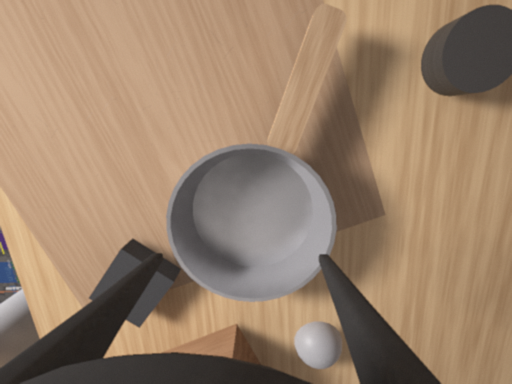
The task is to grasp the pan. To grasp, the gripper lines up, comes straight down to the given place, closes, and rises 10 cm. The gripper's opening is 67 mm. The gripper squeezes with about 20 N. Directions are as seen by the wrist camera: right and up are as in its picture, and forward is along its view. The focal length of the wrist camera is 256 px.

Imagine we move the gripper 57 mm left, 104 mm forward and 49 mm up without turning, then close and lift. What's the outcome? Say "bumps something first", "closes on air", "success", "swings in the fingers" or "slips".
swings in the fingers

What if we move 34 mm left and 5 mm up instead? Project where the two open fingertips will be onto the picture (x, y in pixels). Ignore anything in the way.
[83, 244] and [237, 245]

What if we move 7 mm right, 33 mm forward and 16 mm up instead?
[197, 213] and [317, 213]
